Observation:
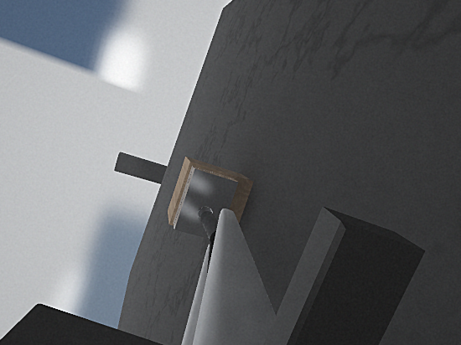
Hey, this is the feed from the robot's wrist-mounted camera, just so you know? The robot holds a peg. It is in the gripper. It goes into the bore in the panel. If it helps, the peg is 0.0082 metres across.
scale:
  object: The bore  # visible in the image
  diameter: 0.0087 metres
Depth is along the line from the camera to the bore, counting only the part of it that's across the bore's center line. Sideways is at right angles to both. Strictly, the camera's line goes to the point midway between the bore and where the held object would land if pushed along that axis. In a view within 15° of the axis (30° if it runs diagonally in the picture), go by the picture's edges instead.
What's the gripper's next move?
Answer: It's lined up and straight, so slide it straight in.
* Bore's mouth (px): (205, 213)
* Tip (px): (207, 217)
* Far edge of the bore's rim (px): (208, 219)
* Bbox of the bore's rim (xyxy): [198, 206, 212, 220]
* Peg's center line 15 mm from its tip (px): (211, 226)
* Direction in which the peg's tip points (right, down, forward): [-0.19, -0.15, 0.97]
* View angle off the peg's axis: 21°
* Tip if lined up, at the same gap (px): (206, 217)
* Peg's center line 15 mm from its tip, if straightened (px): (211, 226)
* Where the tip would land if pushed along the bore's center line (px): (205, 214)
